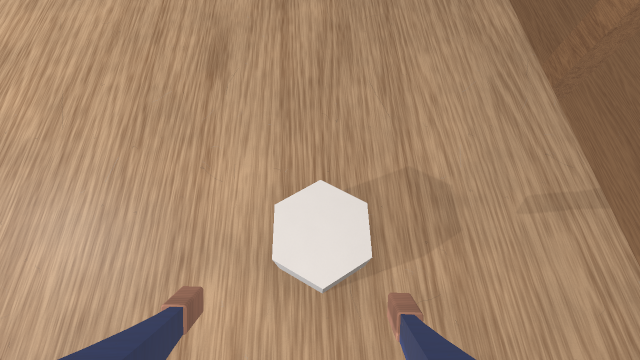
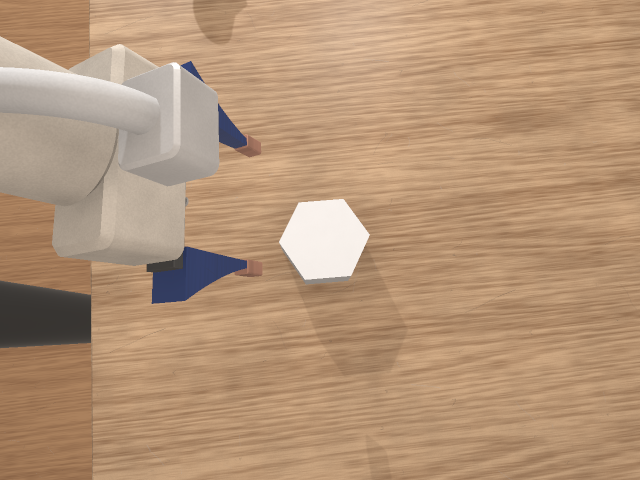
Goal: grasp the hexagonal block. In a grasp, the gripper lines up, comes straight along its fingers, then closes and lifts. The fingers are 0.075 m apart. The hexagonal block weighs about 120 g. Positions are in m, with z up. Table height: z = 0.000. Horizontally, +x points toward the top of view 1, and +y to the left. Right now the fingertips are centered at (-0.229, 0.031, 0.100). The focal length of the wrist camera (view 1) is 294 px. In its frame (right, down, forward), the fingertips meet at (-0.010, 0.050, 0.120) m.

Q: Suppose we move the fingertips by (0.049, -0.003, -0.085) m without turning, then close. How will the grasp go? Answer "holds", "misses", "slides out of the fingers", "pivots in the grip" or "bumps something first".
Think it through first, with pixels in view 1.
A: Open fingertips: (259, 235) and (360, 238)
Their height above the table: 0.015 m
Way in: a finger hits the hexagonal block at (370, 258).
Answer: bumps something first
